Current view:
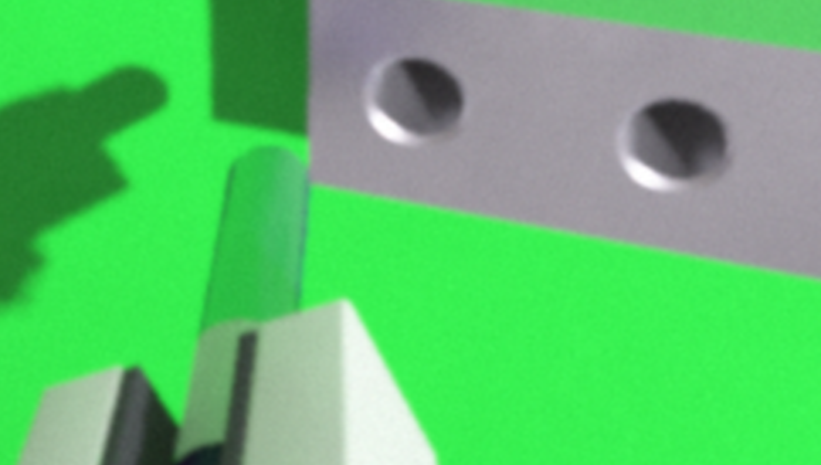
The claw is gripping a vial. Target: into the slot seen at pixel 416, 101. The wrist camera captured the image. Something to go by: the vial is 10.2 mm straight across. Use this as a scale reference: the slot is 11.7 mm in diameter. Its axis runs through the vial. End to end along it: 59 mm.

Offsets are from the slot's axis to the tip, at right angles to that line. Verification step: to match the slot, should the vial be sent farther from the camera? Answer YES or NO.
NO
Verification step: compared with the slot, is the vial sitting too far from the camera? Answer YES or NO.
YES
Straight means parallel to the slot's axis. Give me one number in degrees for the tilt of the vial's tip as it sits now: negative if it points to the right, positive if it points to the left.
+11°
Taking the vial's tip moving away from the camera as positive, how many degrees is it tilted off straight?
5°
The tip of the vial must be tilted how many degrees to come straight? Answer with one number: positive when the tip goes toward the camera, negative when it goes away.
+5°
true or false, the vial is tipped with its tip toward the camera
false
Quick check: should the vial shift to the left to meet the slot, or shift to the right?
It should shift to the right.
